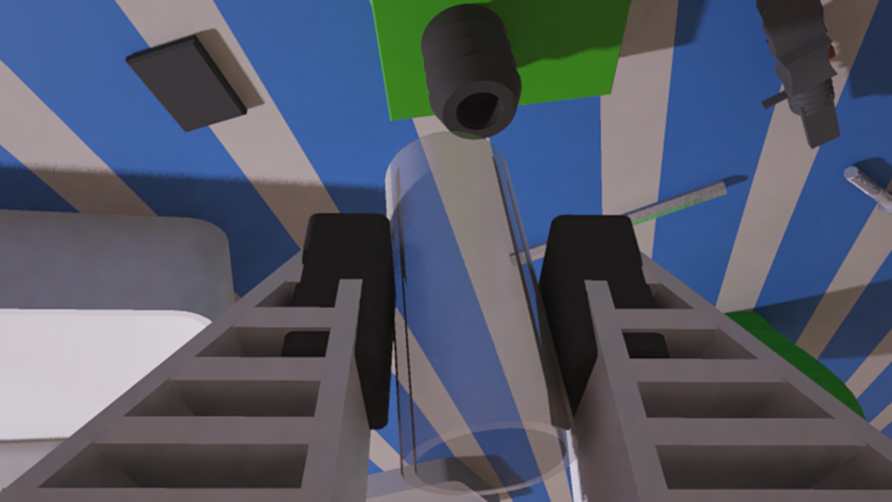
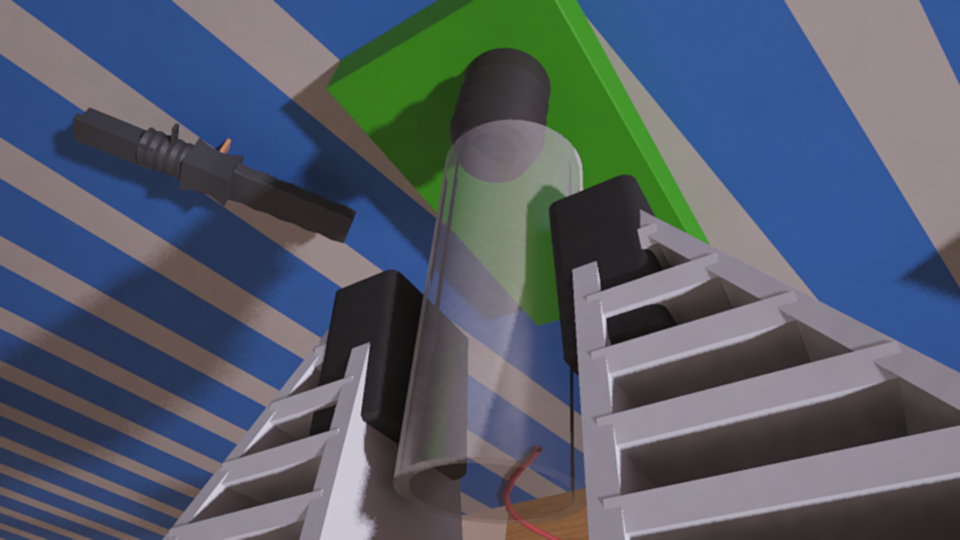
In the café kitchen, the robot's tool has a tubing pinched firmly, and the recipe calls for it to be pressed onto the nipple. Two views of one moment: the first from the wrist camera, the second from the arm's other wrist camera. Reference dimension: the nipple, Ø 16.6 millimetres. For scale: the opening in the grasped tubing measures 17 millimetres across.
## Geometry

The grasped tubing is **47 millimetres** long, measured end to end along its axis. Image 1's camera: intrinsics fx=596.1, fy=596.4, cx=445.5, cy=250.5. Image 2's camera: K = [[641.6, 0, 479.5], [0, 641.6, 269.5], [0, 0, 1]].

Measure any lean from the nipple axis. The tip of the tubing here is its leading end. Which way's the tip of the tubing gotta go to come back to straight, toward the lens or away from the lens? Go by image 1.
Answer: Toward

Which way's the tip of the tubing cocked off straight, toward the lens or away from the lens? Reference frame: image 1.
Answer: Away

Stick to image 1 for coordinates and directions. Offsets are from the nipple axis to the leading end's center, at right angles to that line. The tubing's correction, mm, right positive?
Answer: 7.6 mm

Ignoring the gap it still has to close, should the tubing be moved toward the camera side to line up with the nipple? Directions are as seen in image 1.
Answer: Yes

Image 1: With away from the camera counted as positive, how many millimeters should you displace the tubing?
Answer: -2.0 mm

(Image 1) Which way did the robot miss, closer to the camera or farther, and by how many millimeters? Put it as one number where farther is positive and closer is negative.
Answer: +2.0 mm
